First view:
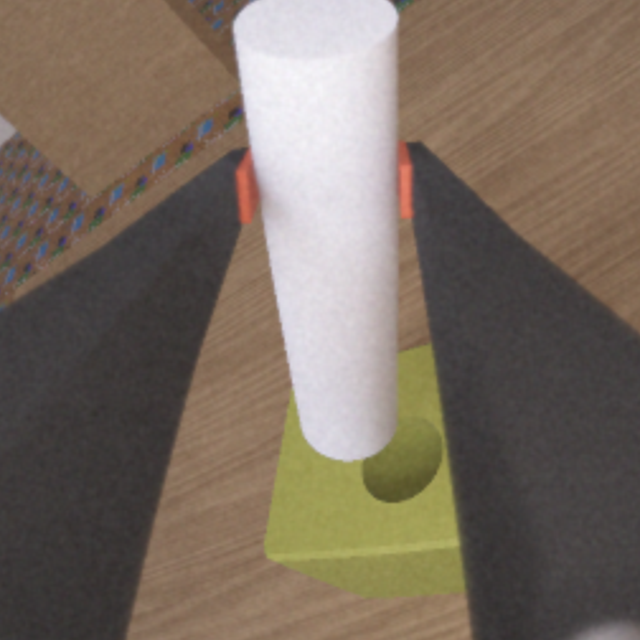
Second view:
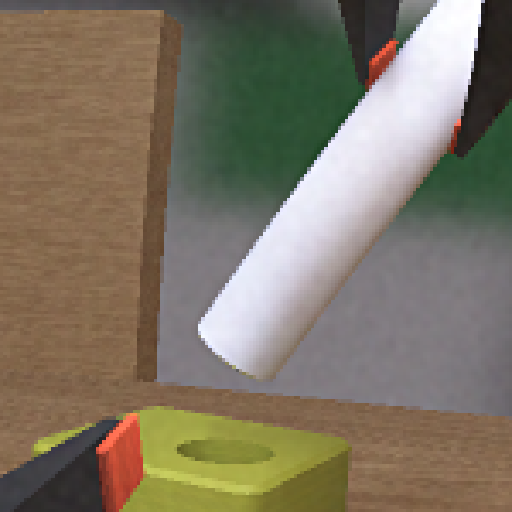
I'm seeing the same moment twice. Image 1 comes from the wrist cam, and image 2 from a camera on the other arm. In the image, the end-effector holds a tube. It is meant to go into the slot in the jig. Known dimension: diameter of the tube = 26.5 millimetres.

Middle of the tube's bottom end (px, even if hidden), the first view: (349, 420)
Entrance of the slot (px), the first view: (401, 458)
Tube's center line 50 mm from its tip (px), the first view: (338, 304)
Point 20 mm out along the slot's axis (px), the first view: (363, 433)
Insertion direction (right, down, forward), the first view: [0.55, 0.64, 0.53]
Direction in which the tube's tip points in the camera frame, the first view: [0.02, 0.79, 0.62]
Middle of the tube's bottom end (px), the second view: (234, 353)
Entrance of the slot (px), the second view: (225, 451)
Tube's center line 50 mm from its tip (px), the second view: (338, 211)
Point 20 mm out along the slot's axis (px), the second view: (229, 383)
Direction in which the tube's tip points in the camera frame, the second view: [-0.60, 0.76, 0.25]
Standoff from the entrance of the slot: 28.8 mm
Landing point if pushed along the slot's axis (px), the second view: (229, 452)
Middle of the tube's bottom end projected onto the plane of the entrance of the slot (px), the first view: (404, 458)
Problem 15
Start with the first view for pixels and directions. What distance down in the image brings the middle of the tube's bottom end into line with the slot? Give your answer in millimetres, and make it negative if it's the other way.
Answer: +0.7
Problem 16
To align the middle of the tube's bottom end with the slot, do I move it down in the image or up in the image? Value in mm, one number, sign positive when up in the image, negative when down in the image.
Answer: -0.7
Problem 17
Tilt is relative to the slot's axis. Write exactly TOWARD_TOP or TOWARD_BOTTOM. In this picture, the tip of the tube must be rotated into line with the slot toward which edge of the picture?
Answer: TOWARD_TOP
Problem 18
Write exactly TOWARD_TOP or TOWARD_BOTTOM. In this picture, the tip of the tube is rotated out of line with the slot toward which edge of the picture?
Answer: TOWARD_BOTTOM
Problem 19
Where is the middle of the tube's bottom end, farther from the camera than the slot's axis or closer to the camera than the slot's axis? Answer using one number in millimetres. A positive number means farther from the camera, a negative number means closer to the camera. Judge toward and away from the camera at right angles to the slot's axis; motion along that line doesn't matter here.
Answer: -1.1
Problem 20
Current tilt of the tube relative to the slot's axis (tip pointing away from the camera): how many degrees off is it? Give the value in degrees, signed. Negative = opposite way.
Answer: +23.5
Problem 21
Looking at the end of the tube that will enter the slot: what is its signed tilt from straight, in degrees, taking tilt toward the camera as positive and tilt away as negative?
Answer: -23.5°
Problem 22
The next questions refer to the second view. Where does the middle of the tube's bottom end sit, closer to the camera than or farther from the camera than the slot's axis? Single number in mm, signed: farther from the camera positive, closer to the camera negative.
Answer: -0.7
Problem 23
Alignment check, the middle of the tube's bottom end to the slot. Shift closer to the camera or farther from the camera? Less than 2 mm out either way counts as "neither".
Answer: neither
